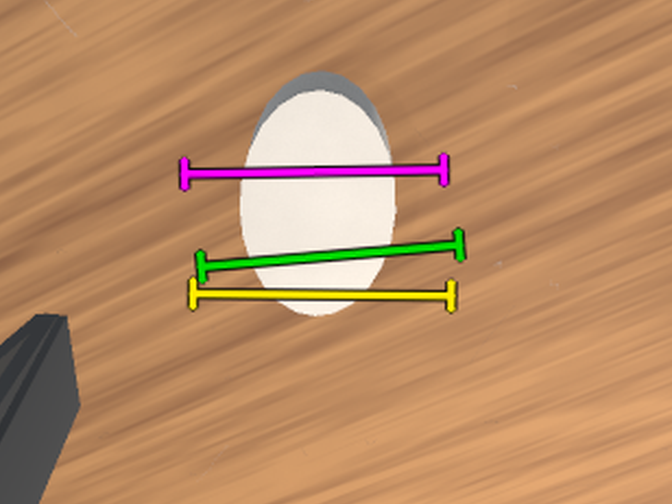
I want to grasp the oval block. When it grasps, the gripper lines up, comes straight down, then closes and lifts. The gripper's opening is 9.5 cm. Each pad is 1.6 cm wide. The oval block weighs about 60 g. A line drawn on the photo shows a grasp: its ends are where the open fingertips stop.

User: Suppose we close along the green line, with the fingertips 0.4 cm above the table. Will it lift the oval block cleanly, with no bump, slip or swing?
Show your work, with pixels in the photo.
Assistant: Open fingertips: [201, 266] and [459, 245]
Way in: clear.
The fingers overlap it by 1.5 cm from their tips.
Width at the pads: 4.5 cm
Once gripped, the pads press on it about 20° from head-on.
Weight: about 60 g
Center of mass: [318, 196], 2.8 cm horizontally from the middle of where it's gripped
The pads can hold that.
Answer: Yes.
